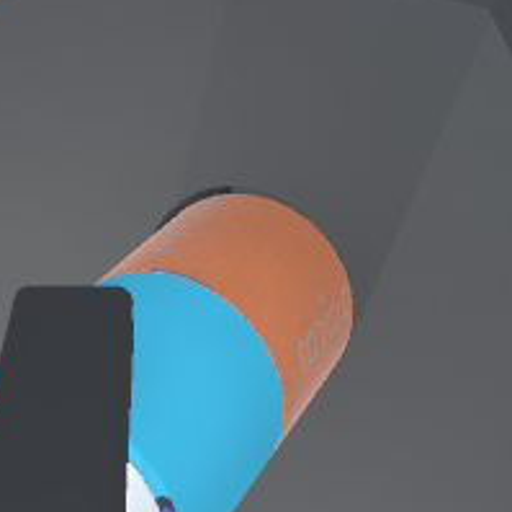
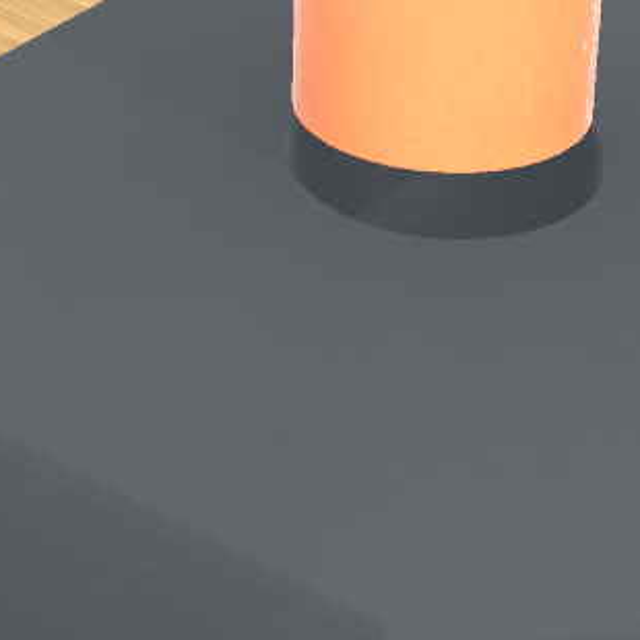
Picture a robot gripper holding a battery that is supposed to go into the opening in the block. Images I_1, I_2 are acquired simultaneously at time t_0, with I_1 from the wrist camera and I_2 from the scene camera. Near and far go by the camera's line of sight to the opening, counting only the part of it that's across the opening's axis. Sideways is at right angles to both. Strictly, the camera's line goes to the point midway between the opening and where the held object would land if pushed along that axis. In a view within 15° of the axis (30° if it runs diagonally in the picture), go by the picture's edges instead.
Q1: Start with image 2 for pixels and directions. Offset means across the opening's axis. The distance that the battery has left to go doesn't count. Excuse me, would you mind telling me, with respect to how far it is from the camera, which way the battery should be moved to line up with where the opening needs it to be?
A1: Nearer the camera

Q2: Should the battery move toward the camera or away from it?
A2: toward

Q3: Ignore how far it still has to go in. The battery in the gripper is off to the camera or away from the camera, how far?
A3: Away from the camera, 2 mm.

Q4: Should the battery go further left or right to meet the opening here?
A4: right

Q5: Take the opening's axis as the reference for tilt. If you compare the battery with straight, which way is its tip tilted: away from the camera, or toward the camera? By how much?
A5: Toward the camera, 5 degrees

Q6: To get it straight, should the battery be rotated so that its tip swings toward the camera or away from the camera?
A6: Away from the camera

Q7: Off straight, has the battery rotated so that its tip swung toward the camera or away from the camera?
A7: Toward the camera
